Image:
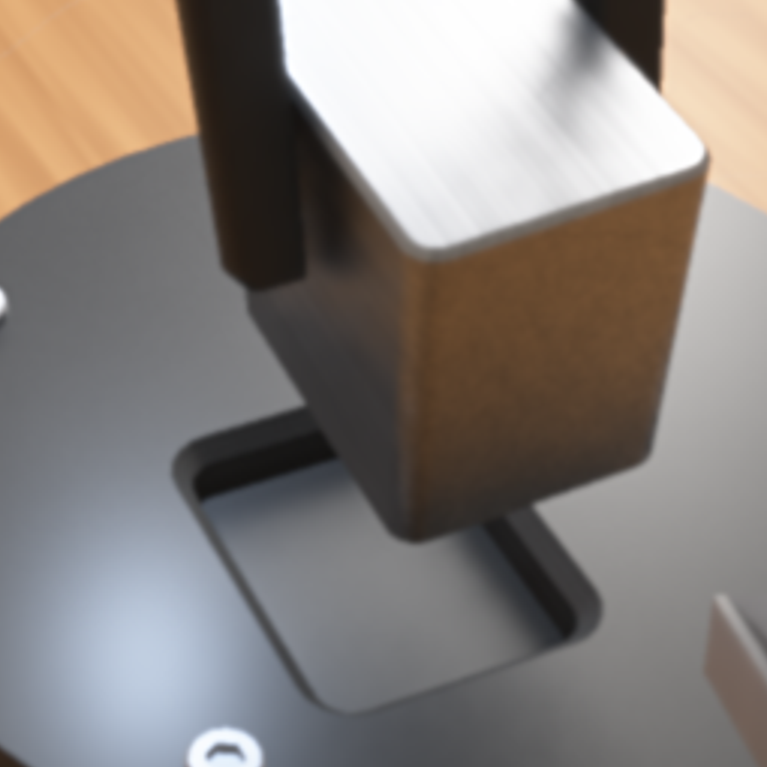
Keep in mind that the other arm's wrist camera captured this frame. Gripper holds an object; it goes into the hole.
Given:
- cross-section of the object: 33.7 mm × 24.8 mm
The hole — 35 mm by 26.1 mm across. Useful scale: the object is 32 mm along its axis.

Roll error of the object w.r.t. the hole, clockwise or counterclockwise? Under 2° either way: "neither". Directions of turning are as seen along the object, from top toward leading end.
neither
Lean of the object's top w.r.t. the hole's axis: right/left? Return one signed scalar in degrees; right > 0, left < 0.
-1
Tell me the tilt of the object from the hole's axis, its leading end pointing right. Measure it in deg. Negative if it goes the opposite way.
1
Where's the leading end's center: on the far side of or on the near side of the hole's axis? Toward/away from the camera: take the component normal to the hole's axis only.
far side
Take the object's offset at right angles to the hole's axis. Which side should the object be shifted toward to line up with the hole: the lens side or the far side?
the lens side
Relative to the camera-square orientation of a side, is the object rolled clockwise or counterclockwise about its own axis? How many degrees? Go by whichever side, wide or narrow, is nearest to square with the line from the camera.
30° counterclockwise
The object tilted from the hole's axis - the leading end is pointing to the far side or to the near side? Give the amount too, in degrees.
5° to the far side
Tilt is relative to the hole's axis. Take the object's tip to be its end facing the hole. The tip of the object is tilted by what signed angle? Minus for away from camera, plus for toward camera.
-5°
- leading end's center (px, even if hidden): [441, 379]
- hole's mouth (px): [379, 534]
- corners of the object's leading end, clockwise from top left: [246, 304], [474, 228], [651, 460], [403, 549]
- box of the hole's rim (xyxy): [180, 384, 595, 707]
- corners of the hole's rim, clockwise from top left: [180, 457], [419, 384], [595, 619], [333, 707]
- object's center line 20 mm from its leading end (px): [455, 203]
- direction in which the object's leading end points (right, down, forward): [0.06, 0.59, 0.80]
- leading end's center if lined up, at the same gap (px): [388, 393]
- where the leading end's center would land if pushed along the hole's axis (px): [428, 521]
